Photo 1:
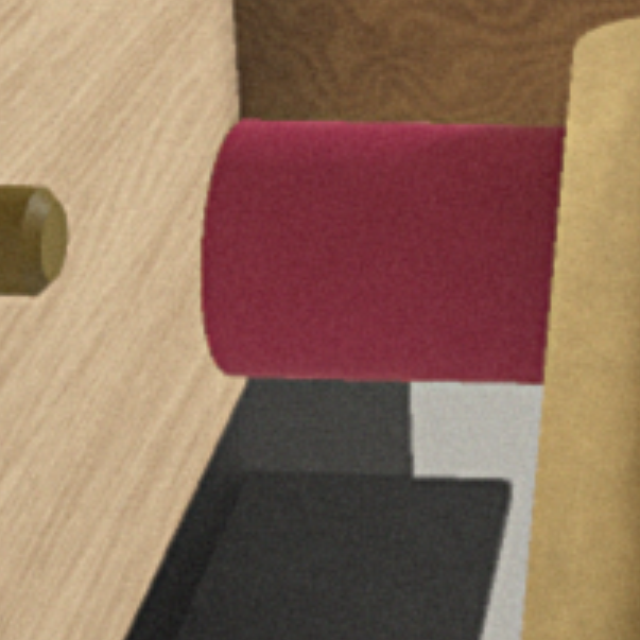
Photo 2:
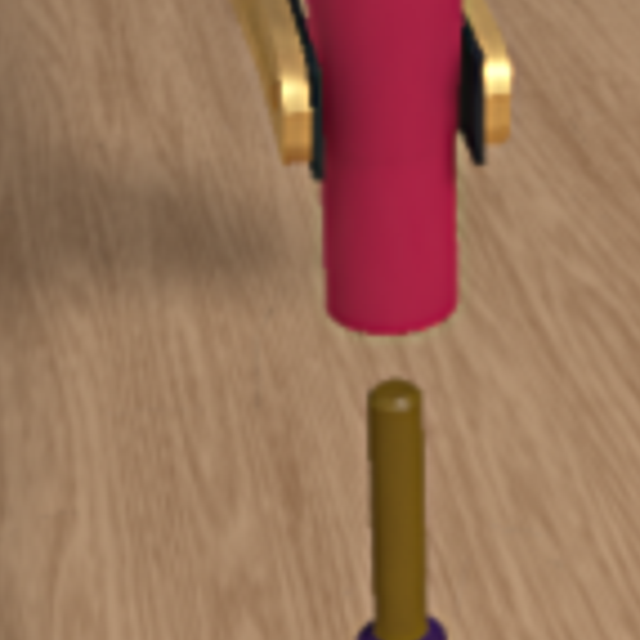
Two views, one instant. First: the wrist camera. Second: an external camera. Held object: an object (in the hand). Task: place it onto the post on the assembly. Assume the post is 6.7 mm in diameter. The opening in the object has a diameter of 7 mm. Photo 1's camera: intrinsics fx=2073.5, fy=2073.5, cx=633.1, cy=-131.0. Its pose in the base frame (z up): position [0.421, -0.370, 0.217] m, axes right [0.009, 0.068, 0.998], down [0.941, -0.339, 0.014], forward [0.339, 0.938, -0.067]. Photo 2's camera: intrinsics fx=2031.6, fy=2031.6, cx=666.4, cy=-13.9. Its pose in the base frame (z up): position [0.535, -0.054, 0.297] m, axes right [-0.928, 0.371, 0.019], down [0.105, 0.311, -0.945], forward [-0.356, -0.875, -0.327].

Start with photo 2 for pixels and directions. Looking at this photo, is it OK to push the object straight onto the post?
Yes. It's lined up and straight, so push it straight on.
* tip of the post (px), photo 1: [55, 241]
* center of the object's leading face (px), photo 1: [233, 246]
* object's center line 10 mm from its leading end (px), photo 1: [395, 250]
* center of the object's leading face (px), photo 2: [391, 304]
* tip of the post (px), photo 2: [394, 389]
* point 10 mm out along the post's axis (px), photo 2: [392, 313]
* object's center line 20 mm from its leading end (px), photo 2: [388, 146]
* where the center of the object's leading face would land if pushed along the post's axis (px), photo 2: [394, 389]
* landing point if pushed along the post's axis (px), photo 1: [55, 241]
